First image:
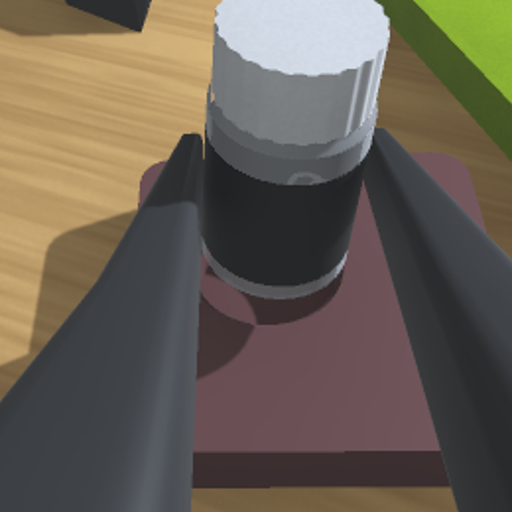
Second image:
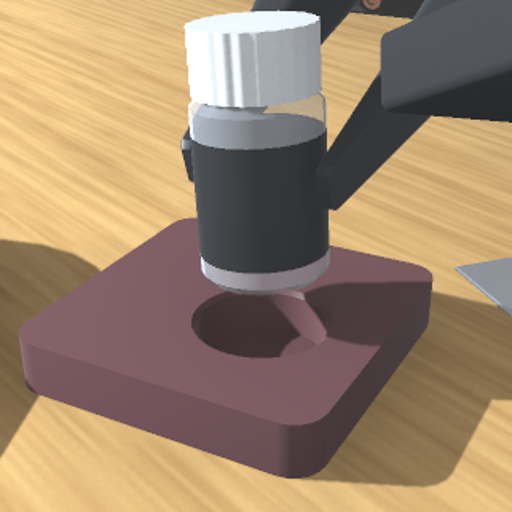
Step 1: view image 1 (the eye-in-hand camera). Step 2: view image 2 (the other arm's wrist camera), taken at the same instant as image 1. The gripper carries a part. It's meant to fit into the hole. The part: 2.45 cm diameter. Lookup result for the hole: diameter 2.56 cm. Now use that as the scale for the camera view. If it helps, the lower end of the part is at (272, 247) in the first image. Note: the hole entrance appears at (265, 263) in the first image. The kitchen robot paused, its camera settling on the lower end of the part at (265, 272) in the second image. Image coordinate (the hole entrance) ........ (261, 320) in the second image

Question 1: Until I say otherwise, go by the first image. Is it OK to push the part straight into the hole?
Not yet. Tilt the part's top 4° left, pivoting on its leading end. Shift the part 1.2 mm left and 3.6 mm away from the camera. Then guide it straight in.
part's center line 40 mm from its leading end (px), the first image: (296, 62)
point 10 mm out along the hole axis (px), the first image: (265, 225)
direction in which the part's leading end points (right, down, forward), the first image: [-0.01, 0.70, 0.71]
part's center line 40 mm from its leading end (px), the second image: (254, 63)
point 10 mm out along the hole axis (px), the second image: (262, 274)
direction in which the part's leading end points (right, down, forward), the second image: [0.06, 0.91, 0.42]
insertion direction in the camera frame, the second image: [0.00, 0.88, 0.47]
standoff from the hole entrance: 8.4 mm
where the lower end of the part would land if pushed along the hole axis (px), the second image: (265, 310)
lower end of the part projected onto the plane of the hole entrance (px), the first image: (272, 279)
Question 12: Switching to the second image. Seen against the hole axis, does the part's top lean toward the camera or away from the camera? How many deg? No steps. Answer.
away, 4°
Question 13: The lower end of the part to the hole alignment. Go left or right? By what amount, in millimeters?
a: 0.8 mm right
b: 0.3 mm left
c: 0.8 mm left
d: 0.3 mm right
c
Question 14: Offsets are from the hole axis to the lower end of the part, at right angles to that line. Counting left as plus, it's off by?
-0.8 mm
